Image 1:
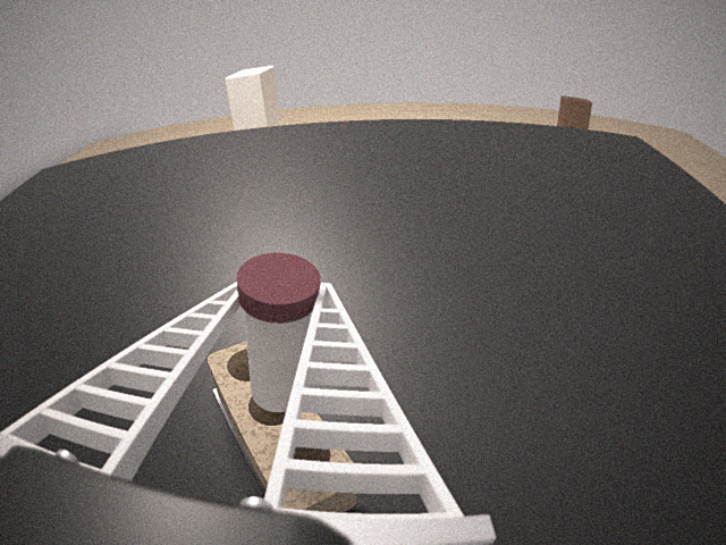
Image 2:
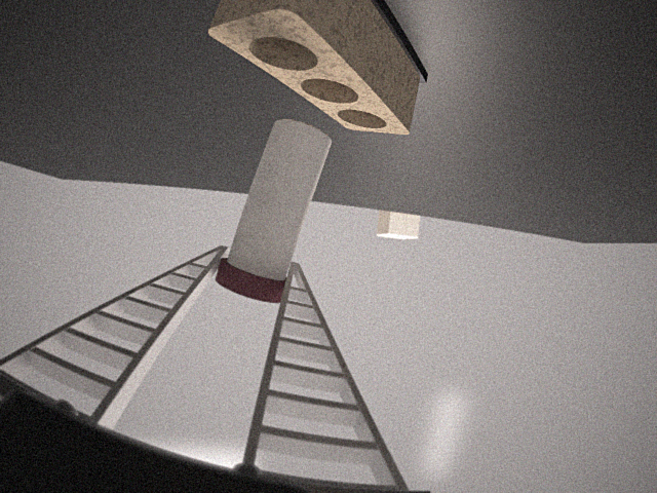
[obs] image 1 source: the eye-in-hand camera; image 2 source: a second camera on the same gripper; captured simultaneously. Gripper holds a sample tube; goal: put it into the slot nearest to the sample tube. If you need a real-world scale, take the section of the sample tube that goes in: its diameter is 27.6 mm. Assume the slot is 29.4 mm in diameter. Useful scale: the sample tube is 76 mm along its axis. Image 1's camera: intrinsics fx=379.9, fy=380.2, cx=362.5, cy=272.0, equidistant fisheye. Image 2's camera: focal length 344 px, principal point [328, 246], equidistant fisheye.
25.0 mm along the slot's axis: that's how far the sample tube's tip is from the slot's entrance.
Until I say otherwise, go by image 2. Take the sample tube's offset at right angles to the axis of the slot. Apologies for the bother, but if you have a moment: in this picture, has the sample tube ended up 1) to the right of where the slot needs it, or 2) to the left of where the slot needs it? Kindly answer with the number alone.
2
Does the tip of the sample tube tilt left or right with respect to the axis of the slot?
Right
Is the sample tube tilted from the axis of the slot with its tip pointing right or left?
Right
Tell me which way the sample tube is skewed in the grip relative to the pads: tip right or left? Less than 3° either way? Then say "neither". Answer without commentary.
Right
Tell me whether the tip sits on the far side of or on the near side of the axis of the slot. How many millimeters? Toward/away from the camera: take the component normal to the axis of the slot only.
Near side, 8 mm
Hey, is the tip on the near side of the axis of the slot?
Yes
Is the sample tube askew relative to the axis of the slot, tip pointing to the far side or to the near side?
Far side
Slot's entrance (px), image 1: [272, 405]
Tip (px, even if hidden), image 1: [277, 391]
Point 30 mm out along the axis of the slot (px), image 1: [266, 372]
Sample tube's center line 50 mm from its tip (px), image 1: [277, 324]
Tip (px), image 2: [303, 130]
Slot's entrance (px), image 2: [329, 91]
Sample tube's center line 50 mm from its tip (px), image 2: [267, 234]
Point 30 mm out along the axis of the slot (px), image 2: [315, 148]
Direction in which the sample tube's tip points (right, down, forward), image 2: [0.32, -0.95, -0.02]
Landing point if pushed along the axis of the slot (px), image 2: [316, 82]
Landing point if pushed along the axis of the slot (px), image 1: [281, 418]
